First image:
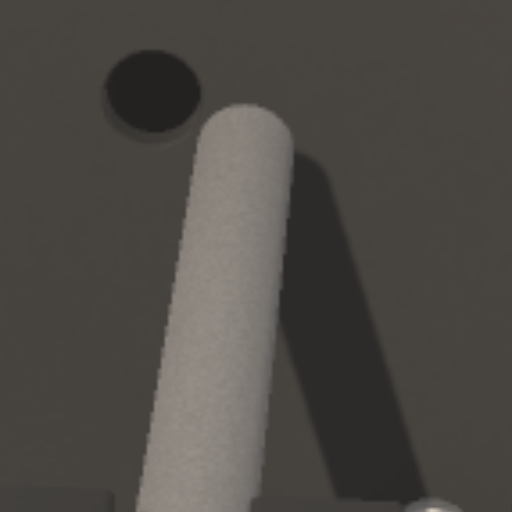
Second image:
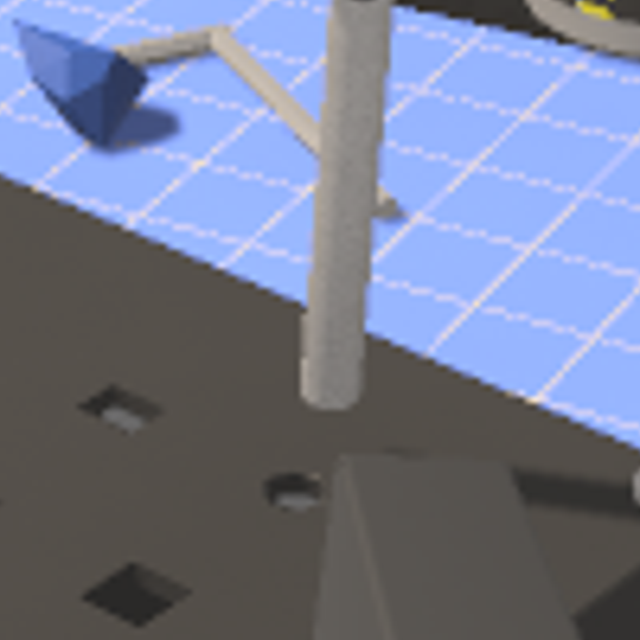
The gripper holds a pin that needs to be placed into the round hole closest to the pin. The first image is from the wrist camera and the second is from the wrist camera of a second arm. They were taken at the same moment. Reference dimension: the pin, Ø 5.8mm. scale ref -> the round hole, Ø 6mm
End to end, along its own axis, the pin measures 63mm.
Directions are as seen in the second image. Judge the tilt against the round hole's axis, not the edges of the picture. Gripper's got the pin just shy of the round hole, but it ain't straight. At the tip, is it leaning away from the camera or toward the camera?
Away
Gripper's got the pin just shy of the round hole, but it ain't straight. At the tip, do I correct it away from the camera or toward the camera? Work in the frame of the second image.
Toward
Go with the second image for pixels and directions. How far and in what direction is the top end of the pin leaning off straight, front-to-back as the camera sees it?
6° toward the camera
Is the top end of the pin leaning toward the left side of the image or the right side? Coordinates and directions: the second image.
Right side
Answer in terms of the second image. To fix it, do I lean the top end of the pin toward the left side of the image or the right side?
Left side
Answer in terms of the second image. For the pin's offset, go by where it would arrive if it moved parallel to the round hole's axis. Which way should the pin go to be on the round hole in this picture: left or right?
left
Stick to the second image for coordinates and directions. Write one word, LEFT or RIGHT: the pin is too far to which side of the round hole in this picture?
RIGHT
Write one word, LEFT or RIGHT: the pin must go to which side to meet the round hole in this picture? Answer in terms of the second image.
LEFT
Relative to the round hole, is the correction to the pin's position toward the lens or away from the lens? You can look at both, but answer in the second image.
Toward the lens
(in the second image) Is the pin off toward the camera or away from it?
away
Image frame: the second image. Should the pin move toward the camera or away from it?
toward
